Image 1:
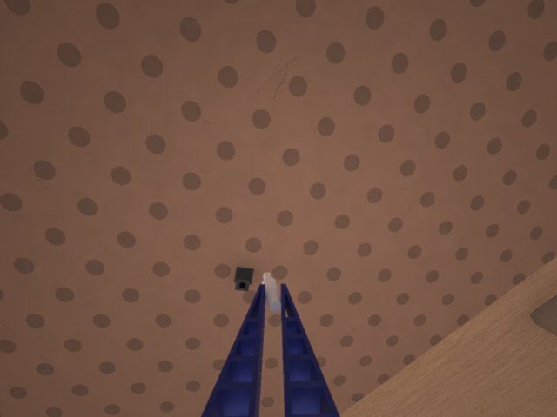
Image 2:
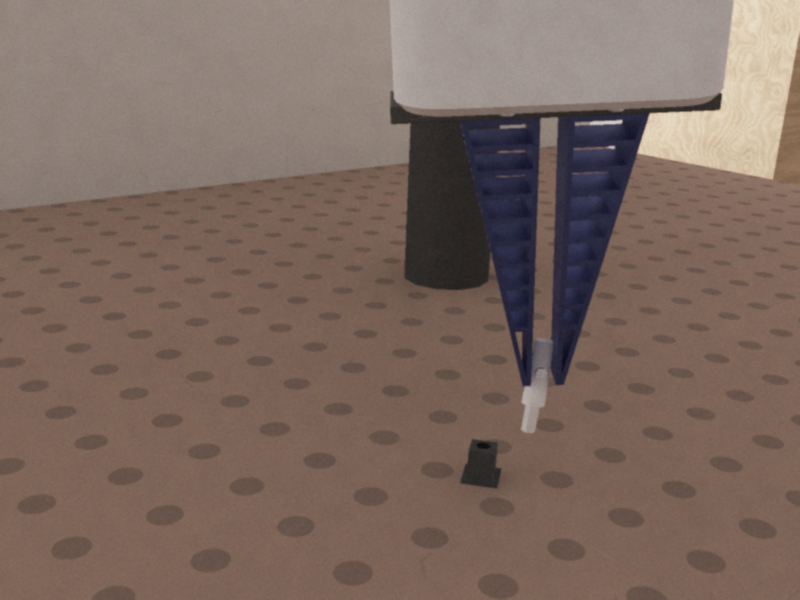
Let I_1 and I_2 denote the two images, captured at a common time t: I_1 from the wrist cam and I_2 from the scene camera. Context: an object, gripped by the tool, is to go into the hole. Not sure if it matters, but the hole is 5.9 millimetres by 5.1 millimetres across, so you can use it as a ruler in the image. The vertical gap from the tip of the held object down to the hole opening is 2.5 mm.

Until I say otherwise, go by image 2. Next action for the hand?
Tilt the object's rear end 5 degrees to the left and 6 degrees toward the viewer, pivoting on its tip. Turn it 12 degrees clockwise, as seen from its rear end. Move the object 16.7 mm to the left and 11.6 mm toward the viewer. Then slide it straight in.
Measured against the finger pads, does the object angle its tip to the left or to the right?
Left
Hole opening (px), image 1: (242, 285)
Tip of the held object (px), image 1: (266, 275)
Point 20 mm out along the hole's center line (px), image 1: (239, 304)
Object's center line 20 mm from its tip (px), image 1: (270, 289)
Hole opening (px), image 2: (483, 445)
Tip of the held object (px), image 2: (527, 430)
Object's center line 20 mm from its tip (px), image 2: (536, 383)
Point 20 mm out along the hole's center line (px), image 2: (487, 398)
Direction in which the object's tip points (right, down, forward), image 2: [-0.14, 0.96, 0.24]
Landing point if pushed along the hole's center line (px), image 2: (527, 436)
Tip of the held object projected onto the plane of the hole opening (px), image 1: (266, 273)
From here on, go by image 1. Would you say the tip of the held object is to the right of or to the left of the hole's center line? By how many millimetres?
17.4 mm right
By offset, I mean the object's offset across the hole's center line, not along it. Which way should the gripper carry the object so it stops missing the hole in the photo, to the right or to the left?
It should carry it to the left.
